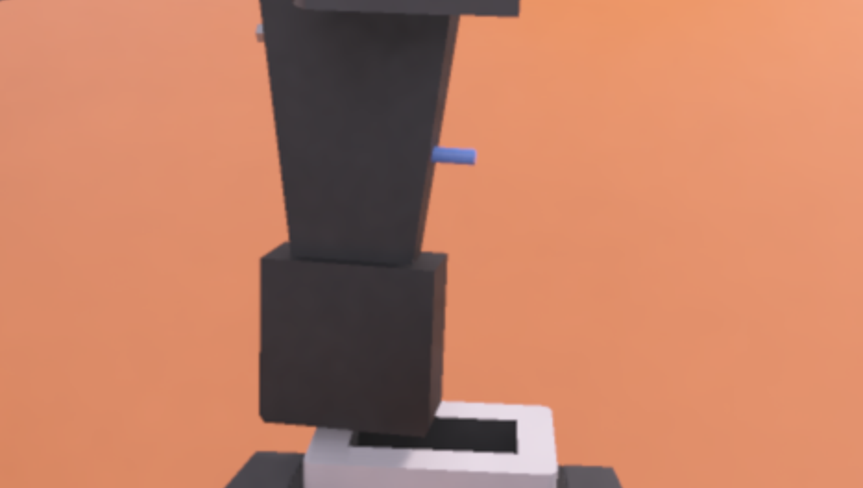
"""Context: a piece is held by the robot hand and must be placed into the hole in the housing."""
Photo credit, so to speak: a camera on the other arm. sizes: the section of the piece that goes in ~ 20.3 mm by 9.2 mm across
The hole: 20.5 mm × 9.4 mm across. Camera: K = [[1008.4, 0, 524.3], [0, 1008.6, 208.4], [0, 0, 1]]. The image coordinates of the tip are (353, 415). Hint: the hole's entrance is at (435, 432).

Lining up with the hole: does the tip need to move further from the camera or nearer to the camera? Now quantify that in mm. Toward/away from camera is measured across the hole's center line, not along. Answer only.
Further, 1.1 mm
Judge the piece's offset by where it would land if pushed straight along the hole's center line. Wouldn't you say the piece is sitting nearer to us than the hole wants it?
Yes
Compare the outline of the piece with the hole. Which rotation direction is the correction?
Counterclockwise
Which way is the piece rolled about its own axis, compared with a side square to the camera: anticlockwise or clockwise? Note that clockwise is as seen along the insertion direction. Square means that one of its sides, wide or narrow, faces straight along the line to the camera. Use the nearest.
Clockwise
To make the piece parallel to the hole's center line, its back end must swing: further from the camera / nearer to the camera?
Nearer
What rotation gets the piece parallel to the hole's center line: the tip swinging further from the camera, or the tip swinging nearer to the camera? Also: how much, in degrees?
Further, 3 degrees
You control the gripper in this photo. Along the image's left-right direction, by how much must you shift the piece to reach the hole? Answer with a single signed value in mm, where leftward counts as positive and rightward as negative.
-10.2 mm
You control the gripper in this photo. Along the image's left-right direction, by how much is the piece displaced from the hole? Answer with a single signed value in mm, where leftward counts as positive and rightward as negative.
+10.2 mm
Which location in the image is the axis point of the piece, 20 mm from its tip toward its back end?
(356, 256)
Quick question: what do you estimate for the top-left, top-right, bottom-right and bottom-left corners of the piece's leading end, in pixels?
(287, 396), (437, 408), (424, 436), (263, 422)
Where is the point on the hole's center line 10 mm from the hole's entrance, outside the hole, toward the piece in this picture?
(438, 358)
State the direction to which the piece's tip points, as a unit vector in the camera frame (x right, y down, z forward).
[-0.05, 0.98, 0.19]
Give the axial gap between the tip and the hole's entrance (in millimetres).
2.8 mm
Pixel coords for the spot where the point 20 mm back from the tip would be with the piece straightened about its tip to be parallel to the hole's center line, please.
(356, 258)
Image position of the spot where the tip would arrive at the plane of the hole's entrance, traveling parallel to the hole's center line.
(352, 436)
